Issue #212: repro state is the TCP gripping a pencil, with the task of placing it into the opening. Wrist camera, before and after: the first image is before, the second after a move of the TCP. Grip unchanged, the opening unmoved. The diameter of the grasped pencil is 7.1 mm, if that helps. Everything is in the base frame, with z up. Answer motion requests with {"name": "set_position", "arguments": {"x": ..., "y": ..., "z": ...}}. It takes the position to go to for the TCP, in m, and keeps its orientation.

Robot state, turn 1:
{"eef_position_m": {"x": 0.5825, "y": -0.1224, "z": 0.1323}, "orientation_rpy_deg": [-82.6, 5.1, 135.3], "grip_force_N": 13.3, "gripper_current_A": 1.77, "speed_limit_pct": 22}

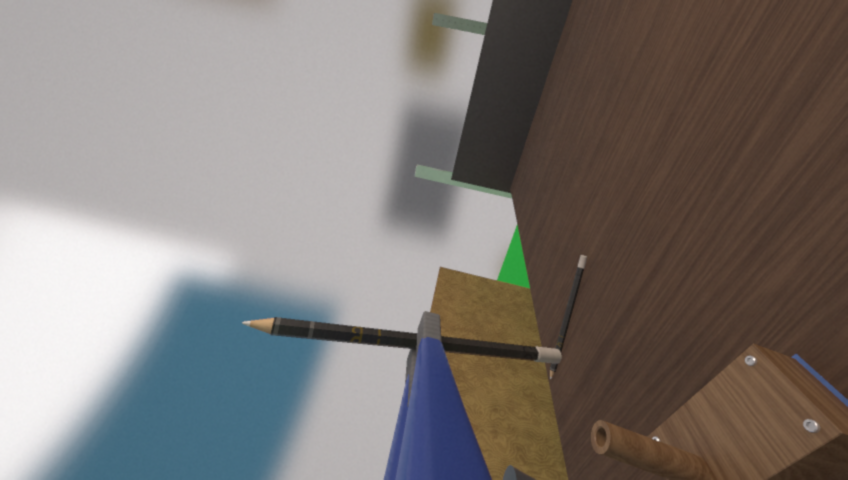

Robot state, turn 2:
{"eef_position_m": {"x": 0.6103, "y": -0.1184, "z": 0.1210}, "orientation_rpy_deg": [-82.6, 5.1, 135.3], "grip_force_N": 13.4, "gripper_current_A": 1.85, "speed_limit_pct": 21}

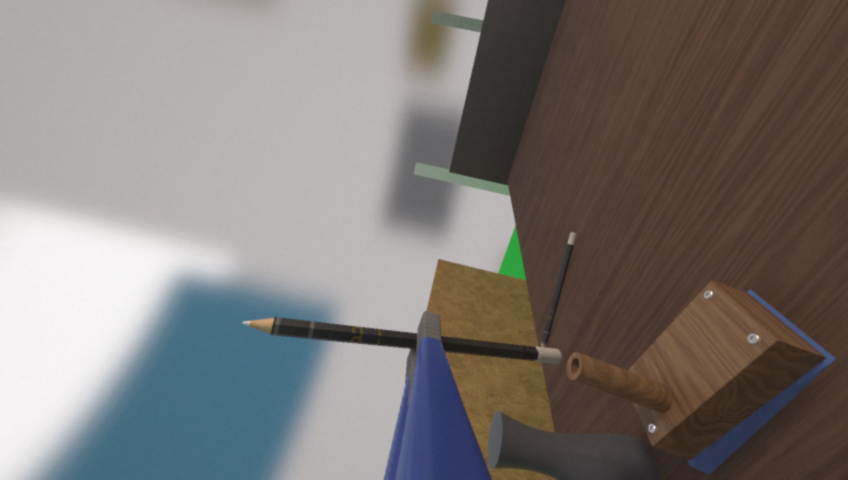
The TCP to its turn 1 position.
{"name": "set_position", "arguments": {"x": 0.5825, "y": -0.1224, "z": 0.1323}}
